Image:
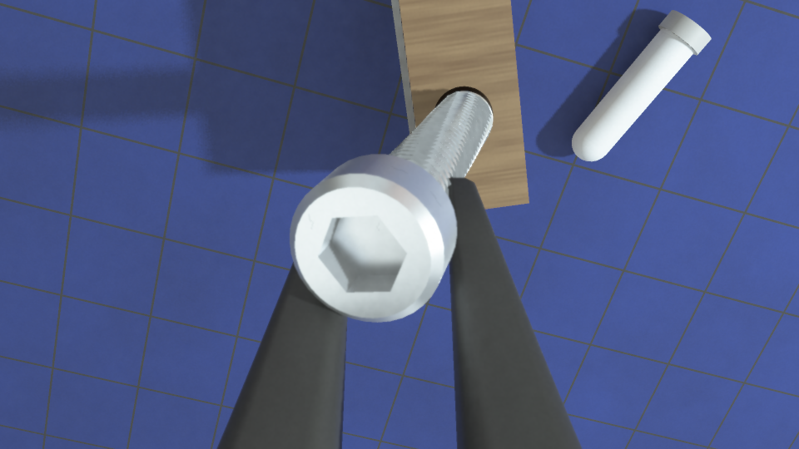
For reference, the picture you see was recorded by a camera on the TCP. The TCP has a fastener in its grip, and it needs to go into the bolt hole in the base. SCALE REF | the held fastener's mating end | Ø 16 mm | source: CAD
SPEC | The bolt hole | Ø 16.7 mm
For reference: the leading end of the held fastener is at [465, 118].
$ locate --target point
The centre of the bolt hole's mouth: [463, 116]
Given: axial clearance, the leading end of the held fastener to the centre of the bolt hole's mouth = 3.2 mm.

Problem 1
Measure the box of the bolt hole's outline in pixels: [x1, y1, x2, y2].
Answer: [433, 86, 493, 146]

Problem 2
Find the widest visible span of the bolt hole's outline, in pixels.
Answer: 60

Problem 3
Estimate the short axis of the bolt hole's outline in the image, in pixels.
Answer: 58

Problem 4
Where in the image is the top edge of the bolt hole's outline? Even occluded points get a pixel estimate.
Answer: [464, 86]

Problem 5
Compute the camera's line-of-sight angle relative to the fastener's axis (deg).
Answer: 16

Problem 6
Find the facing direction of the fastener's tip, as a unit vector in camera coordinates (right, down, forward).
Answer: [0.25, -0.36, 0.90]

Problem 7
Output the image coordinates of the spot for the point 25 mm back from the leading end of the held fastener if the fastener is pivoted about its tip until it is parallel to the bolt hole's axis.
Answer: [475, 132]

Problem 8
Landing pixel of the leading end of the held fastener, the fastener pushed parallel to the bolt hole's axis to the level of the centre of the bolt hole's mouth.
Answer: [464, 117]

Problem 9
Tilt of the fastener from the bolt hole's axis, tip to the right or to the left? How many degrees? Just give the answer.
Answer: 15° right

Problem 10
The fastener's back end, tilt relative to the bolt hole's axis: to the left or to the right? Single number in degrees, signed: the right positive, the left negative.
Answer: -15

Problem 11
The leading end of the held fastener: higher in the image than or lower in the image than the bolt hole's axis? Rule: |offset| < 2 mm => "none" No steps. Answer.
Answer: none

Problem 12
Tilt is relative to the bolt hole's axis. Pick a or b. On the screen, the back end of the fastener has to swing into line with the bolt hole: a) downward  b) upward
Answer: b

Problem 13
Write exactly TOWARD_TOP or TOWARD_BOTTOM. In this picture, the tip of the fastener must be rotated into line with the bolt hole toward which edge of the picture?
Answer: TOWARD_BOTTOM
